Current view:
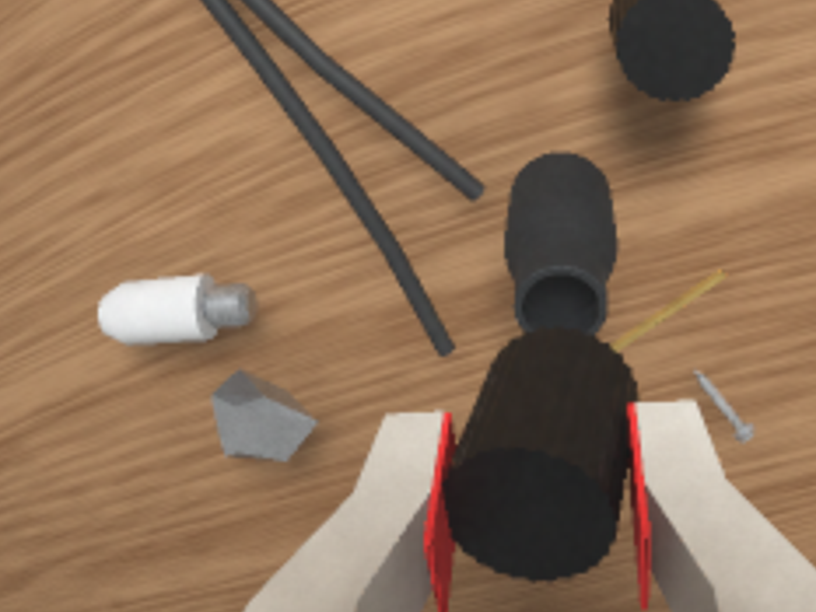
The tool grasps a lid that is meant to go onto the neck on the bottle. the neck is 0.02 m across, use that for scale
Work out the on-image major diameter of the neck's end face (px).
94
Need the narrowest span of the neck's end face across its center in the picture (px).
81
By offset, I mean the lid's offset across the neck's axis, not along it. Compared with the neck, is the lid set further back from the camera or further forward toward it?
Further forward
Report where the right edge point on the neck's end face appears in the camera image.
[608, 308]
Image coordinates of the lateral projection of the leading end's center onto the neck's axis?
[561, 419]
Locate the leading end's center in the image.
[562, 392]
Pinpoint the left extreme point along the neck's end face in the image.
[513, 308]
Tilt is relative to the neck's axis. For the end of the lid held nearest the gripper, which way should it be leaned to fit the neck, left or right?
right
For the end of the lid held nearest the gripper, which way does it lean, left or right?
left
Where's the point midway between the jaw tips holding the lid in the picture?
[542, 444]
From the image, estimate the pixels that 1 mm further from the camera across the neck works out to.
4.1
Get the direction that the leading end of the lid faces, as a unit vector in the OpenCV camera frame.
[0.15, -0.61, 0.78]
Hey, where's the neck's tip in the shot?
[561, 308]
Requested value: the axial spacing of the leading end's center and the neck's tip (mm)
39.1
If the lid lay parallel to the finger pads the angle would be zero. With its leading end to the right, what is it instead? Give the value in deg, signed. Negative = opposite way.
10
